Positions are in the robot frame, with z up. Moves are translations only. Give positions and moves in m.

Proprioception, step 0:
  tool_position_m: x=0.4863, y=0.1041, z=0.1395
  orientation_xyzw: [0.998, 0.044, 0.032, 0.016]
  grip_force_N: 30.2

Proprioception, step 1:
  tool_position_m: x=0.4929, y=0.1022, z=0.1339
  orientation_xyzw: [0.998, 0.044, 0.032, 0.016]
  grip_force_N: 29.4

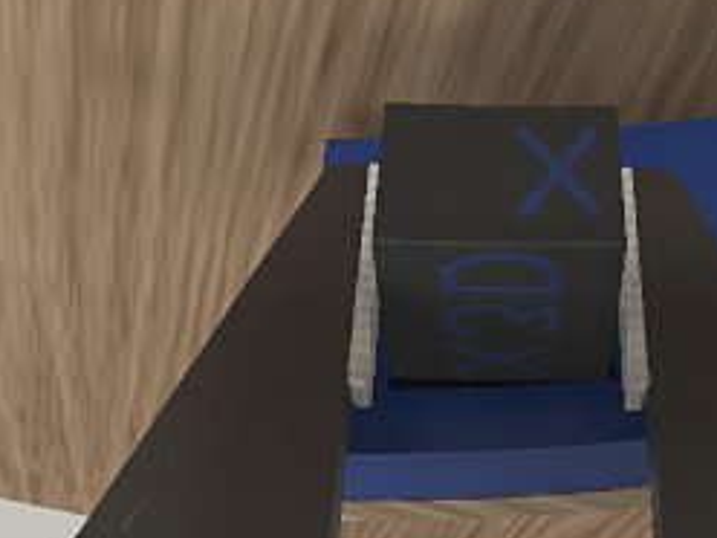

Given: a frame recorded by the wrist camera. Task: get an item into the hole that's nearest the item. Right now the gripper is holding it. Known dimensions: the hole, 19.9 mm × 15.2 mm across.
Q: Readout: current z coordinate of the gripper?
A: 0.1339
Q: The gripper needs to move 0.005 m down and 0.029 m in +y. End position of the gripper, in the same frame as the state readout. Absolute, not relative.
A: x=0.4929, y=0.1312, z=0.1289
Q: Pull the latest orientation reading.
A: [0.998, 0.044, 0.032, 0.016]
